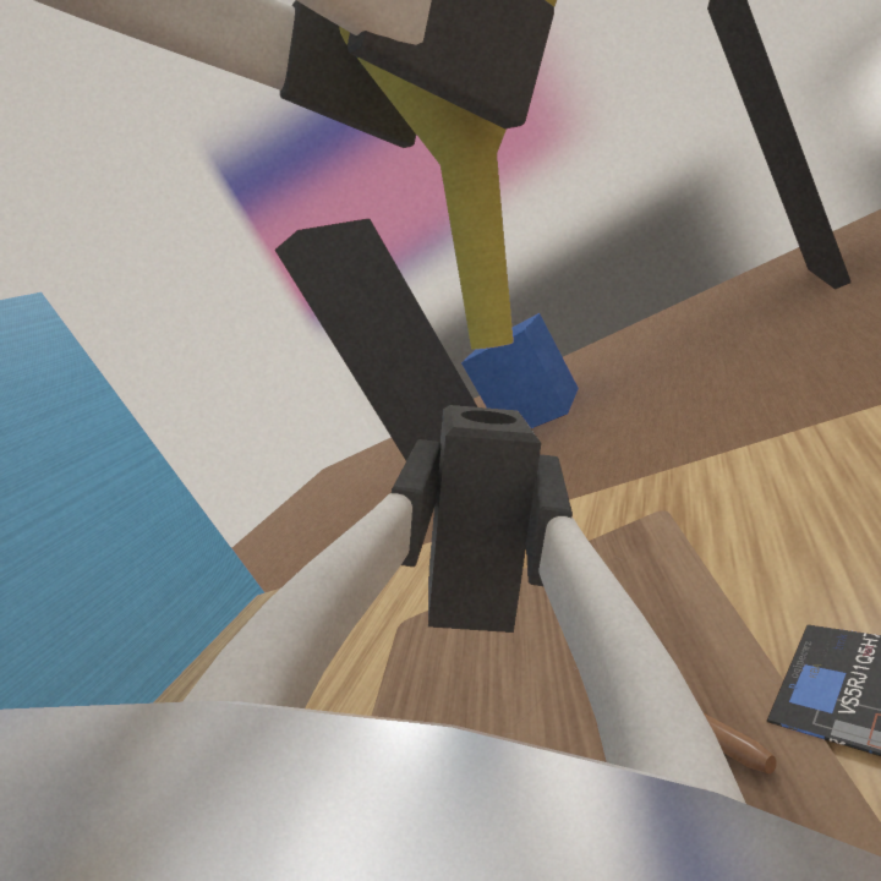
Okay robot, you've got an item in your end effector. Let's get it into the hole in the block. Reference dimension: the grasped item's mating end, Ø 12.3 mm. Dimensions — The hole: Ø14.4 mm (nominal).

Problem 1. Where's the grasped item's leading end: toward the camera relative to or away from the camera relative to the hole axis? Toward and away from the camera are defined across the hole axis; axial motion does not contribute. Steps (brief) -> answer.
Leading end at [492, 345], hole at [488, 417]
Gap along the axis ≈ 18.7 mm
Pushed straight in, it lands at [483, 423]
Its miss has a component of 7.2 px toward the camera
Scale that way ≈ 0.91 px/mm
Offset = 7.2 / 0.91 = 7.9 mm
=> toward

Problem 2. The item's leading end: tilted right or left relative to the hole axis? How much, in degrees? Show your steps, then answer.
Leading end at [492, 345]
30 mm back along its center line: [474, 207]
If it were straight, that would be at [508, 205]
The difference has a component of 33.2 px left
At about 4.63 px/mm, that's 33.2 / 4.63 = 7.2 mm
Its back end leans asin(7.2 / 30) = 14° that way, so its leading end points right
=> right, 14 degrees

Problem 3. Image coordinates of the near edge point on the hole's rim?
[488, 423]

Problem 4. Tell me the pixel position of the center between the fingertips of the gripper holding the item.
[464, 92]

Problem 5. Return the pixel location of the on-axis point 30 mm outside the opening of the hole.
[502, 295]

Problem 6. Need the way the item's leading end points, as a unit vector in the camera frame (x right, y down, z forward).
[0.16, 0.95, 0.25]
